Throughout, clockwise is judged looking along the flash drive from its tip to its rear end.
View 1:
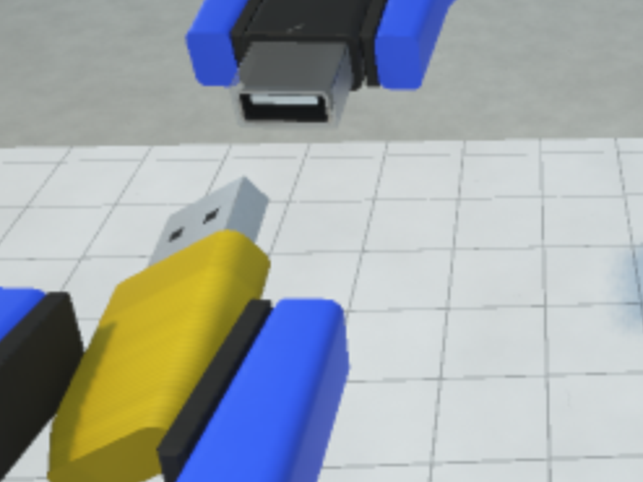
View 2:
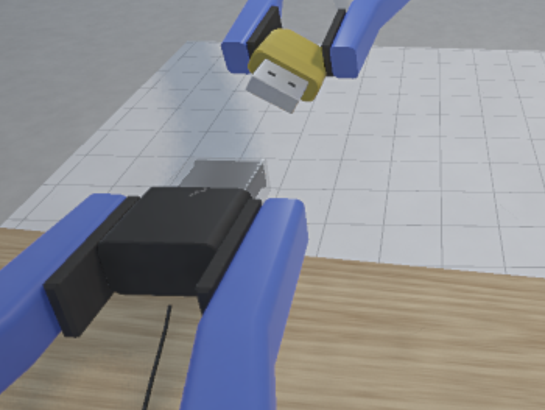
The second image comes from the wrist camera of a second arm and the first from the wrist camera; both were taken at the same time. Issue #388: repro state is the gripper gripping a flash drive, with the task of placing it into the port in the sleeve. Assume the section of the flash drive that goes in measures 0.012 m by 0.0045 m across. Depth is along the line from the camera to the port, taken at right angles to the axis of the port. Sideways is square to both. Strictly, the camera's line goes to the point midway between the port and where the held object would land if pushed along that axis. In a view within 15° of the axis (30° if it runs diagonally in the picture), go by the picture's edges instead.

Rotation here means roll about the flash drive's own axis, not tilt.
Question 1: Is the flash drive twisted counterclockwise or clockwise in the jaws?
clockwise
